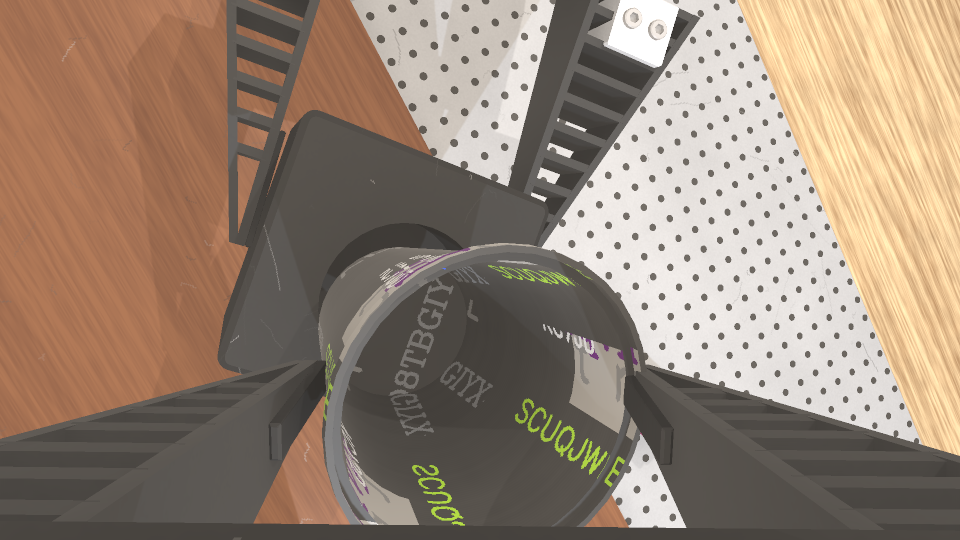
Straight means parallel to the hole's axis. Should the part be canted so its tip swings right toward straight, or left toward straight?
Right
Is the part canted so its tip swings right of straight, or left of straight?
Left
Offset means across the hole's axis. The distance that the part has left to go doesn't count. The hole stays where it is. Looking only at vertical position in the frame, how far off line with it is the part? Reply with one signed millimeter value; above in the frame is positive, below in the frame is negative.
-1.9 mm
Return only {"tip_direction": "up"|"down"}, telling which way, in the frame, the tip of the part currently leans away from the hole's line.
{"tip_direction": "up"}
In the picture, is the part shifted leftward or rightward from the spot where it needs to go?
It's shifted leftward.
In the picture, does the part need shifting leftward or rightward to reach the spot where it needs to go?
It needs shifting rightward.
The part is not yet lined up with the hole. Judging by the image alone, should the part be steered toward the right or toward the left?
Toward the right
